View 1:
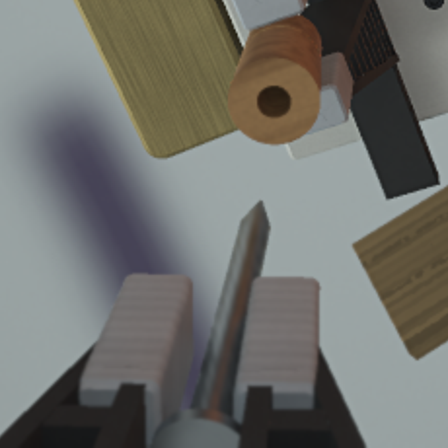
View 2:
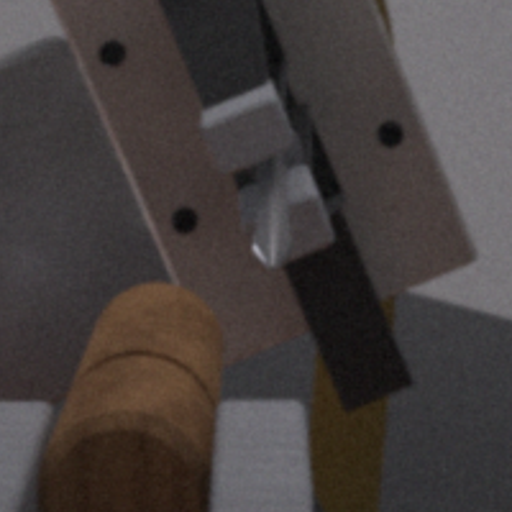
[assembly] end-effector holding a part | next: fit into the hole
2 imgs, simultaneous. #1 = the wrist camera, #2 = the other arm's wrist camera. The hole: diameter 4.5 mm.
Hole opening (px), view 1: [274, 101]
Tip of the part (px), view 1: [260, 202]
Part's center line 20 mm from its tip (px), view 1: [236, 307]
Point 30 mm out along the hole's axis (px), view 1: [251, 225]
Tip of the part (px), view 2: [272, 268]
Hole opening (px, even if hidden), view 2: [157, 346]
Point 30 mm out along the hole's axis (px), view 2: [182, 239]
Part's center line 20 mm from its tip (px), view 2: [272, 198]
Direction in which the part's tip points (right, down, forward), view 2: [-0.02, 0.14, -0.99]
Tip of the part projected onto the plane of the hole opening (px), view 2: [273, 285]
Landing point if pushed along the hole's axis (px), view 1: [263, 185]
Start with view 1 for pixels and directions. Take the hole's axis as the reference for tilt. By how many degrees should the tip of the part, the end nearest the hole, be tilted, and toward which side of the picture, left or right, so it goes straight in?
2° to the left
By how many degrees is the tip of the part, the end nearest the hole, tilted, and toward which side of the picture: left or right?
2° to the right
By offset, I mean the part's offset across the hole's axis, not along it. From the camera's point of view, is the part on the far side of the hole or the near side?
The far side
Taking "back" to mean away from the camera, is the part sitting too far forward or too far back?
too far back
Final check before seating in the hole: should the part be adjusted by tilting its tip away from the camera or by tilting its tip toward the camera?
It should be adjusted by tilting its tip 2° away from the camera.
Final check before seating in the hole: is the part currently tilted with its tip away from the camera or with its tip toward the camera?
It is tilted with its tip 2° toward the camera.
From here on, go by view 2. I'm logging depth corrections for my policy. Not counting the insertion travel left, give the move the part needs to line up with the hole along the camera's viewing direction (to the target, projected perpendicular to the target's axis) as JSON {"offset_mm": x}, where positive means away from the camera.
{"offset_mm": 6.9}
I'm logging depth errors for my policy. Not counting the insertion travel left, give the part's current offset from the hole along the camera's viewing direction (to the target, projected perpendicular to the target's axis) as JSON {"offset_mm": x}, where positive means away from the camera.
{"offset_mm": -6.9}
